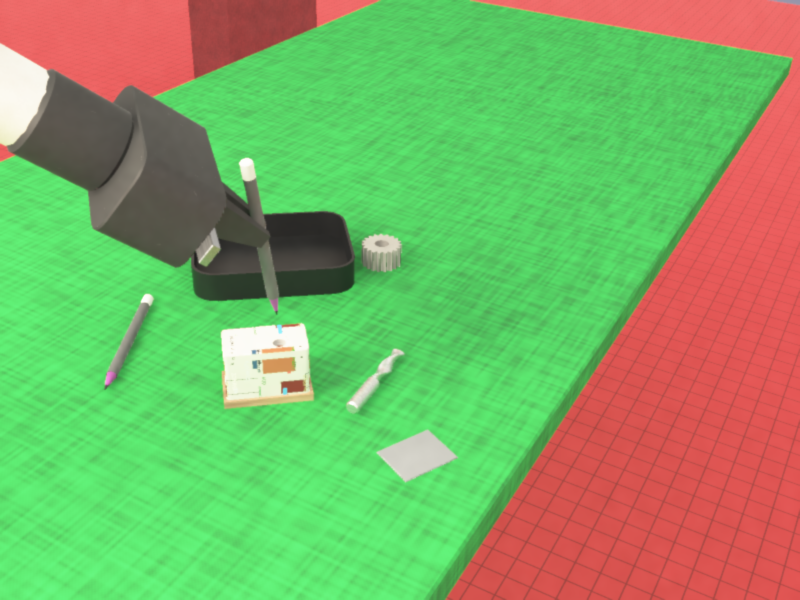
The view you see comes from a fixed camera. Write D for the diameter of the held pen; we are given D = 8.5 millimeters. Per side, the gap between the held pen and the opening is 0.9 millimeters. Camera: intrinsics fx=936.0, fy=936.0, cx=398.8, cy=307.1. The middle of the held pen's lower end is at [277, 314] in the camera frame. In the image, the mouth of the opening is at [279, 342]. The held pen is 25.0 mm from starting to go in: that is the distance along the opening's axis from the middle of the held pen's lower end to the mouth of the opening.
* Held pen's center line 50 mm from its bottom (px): [266, 260]
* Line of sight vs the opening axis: 55 degrees
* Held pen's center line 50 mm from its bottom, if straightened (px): [274, 254]
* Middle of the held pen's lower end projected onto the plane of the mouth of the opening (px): [278, 343]
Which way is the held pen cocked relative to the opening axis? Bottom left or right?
Right
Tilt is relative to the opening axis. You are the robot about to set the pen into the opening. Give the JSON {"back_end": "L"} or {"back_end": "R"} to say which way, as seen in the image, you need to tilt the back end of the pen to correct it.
{"back_end": "R"}
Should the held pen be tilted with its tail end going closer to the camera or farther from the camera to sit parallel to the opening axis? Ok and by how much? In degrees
Farther, 8 degrees
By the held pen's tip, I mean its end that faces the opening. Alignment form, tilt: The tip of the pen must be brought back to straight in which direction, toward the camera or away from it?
The tip must be brought back 8° toward the camera.
